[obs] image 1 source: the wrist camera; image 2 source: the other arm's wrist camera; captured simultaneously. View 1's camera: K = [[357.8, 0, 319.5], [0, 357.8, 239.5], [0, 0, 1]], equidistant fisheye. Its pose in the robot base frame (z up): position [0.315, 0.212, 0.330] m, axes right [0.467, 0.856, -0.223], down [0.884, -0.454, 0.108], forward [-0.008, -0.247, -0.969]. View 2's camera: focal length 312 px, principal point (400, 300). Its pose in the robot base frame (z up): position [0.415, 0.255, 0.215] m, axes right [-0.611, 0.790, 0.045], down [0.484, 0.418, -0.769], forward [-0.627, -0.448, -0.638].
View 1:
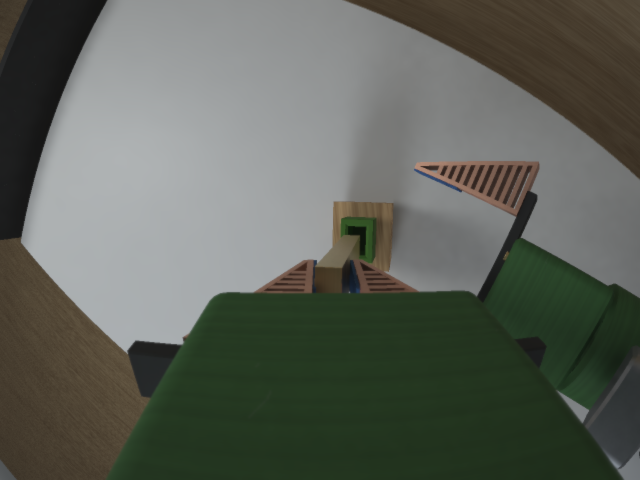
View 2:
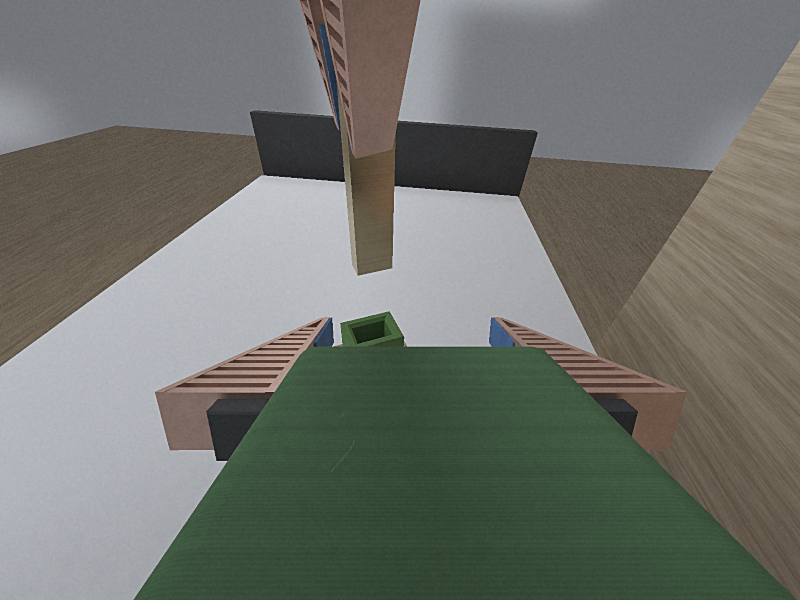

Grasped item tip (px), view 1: (351, 249)
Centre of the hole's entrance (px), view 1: (356, 241)
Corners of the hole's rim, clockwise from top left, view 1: (347, 226), (366, 226), (365, 255), (347, 255)
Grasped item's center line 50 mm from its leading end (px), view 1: (340, 269)
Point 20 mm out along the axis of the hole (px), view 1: (352, 244)
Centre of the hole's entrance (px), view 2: (371, 329)
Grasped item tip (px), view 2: (372, 266)
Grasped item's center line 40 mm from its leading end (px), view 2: (369, 178)
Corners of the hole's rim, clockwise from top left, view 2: (351, 326), (384, 317), (392, 332), (357, 341)
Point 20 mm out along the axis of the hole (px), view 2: (371, 301)
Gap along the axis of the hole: 42.4 mm
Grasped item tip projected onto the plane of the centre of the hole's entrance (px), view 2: (373, 332)
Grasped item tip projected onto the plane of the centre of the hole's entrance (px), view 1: (360, 241)
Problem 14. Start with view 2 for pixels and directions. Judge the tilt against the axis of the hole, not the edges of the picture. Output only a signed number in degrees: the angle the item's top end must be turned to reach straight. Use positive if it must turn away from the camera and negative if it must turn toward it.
3
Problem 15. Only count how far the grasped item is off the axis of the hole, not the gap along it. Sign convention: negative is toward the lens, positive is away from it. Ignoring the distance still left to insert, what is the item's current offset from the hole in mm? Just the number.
-2.3
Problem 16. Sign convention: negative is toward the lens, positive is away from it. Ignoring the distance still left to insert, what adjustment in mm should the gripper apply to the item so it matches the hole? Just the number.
2.3
